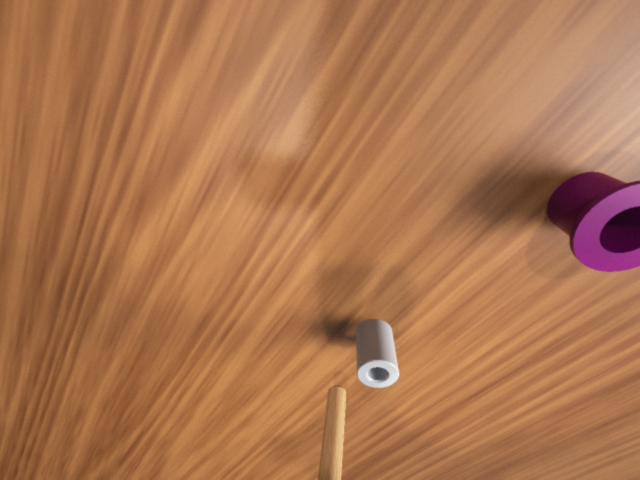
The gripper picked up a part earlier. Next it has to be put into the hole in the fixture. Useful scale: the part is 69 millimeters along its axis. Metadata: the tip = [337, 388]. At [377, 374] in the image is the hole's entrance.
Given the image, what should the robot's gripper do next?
Tilt the part's rear end 3° to the right and 3° toward the viewer, pivoting on its tip. Move the part 17 mm to the right and 8 mm toward the viewer. Then push it straight in.
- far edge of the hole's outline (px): [377, 381]
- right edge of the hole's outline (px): [388, 375]
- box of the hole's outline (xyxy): [367, 368, 388, 381]
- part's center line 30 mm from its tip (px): [330, 468]
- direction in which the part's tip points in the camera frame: [0.13, -0.53, 0.84]
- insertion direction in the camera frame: [0.08, -0.49, 0.87]
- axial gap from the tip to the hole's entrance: 1 mm
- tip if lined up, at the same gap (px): [378, 377]
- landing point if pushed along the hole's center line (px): [337, 386]
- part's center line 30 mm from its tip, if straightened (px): [334, 466]
